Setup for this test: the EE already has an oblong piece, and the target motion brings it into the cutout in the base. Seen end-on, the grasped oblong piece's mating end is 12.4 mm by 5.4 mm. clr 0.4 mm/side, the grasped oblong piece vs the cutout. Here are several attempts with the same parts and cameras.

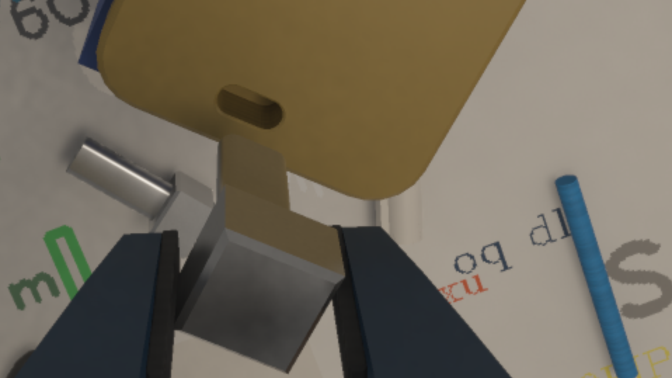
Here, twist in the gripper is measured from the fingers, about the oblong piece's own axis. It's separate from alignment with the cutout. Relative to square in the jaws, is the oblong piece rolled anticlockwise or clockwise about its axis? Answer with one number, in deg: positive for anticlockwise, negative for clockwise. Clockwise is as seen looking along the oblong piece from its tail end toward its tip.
-27
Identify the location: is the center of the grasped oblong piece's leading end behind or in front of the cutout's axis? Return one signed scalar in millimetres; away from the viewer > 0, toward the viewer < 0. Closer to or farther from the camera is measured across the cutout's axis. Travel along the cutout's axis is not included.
0.0
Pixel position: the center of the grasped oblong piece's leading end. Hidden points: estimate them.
(251, 156)
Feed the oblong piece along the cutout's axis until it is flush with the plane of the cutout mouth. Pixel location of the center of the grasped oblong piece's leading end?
(249, 108)
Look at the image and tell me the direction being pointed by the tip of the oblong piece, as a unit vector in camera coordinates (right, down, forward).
[0.04, -0.34, 0.94]

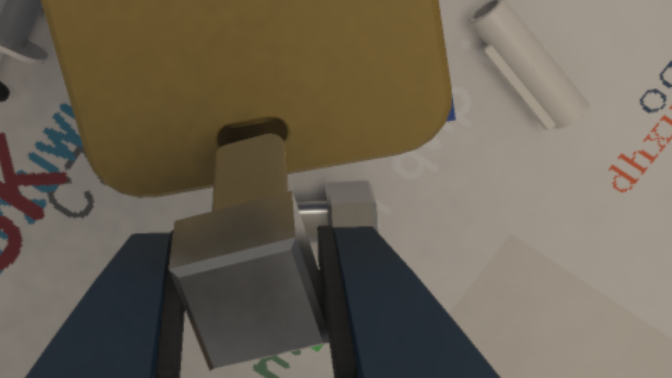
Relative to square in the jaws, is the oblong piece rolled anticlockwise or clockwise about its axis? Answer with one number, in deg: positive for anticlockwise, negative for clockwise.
15
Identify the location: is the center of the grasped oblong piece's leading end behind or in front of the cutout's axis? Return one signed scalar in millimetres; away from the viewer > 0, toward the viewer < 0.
-2.7
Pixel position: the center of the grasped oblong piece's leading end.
(250, 152)
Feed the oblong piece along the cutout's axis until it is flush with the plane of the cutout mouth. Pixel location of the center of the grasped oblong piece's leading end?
(249, 123)
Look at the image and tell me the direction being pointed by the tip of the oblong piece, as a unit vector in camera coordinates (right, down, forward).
[0.05, -0.37, 0.93]

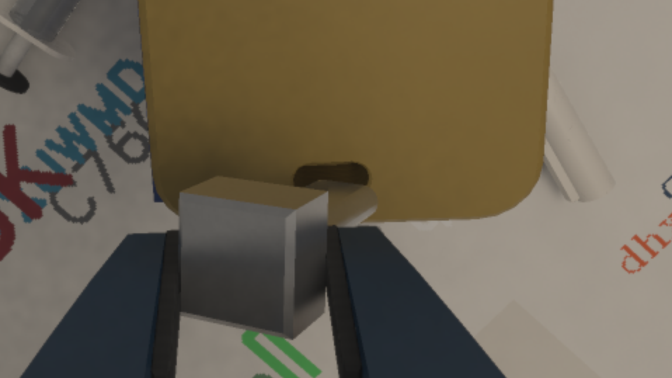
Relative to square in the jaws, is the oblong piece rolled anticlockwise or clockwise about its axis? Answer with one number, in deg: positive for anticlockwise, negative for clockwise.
-4
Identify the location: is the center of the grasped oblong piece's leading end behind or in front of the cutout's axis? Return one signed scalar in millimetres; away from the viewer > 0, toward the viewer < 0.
1.0
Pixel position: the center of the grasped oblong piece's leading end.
(342, 197)
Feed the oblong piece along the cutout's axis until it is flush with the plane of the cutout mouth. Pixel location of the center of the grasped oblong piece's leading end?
(340, 183)
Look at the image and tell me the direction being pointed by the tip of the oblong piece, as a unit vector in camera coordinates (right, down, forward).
[0.48, -0.06, 0.88]

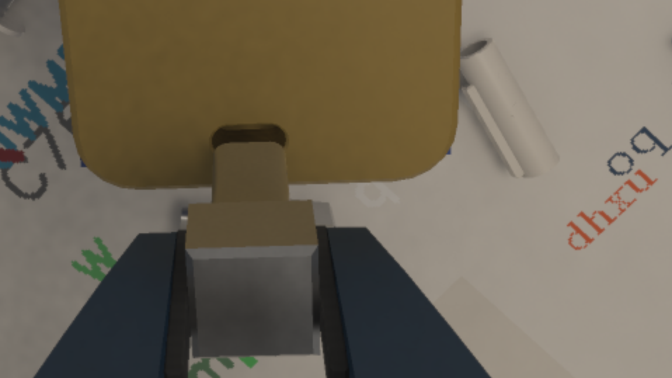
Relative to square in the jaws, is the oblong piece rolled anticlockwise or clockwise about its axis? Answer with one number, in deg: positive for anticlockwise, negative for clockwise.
0
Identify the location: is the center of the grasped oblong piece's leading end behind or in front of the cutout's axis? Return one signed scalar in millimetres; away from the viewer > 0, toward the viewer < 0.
0.0
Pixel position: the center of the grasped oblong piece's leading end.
(249, 156)
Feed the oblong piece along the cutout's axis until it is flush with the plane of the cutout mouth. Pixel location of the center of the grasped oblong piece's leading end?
(248, 141)
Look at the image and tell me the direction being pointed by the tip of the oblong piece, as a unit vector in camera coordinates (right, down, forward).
[0.04, -0.34, 0.94]

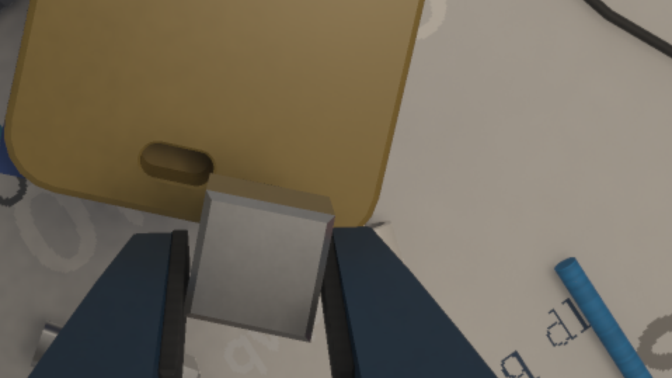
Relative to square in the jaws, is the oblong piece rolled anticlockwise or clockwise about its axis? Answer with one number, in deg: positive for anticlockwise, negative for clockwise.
-13
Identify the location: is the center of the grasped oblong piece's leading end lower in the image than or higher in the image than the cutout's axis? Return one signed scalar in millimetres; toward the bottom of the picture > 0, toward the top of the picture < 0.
5.1
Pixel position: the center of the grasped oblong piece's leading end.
(258, 198)
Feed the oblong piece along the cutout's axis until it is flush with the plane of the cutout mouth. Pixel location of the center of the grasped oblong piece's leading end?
(256, 193)
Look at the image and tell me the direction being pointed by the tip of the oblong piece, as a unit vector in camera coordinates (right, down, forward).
[0.07, -0.04, 1.00]

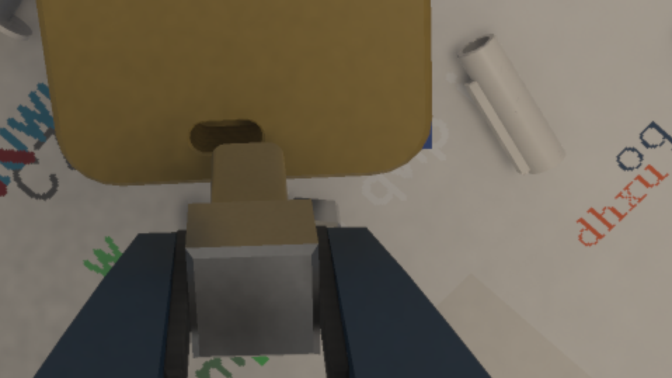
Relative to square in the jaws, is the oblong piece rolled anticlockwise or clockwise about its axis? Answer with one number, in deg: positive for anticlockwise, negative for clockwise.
0
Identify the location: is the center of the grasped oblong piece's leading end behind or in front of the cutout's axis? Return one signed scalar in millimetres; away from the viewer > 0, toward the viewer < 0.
-0.9
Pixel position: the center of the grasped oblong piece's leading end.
(247, 157)
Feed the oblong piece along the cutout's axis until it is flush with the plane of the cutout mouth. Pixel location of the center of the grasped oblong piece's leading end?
(248, 135)
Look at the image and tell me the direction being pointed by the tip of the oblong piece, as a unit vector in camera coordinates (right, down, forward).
[0.03, -0.34, 0.94]

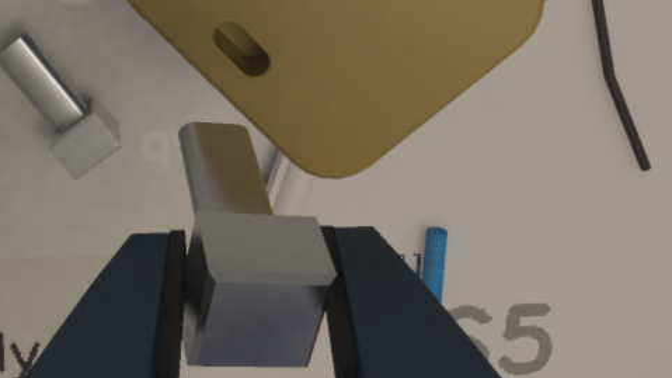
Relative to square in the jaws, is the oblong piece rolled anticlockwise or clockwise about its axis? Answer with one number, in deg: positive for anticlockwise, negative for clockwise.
-13
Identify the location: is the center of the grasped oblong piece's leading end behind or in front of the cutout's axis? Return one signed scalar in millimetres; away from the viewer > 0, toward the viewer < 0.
4.2
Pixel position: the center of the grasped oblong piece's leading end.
(213, 135)
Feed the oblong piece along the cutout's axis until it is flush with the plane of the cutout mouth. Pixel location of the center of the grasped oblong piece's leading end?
(216, 70)
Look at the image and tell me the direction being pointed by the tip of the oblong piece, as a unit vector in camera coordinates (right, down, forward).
[-0.13, -0.50, 0.86]

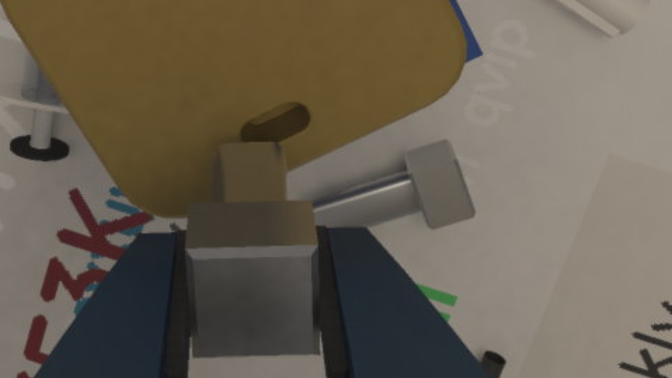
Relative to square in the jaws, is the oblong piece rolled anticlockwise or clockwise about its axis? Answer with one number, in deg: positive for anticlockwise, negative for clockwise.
0
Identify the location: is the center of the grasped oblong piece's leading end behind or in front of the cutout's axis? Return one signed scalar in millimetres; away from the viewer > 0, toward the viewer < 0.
1.7
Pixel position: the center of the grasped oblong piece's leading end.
(249, 156)
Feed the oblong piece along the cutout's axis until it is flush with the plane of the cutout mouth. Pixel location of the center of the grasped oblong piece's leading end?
(248, 137)
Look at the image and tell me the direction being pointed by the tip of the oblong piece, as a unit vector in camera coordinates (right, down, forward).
[0.04, -0.34, 0.94]
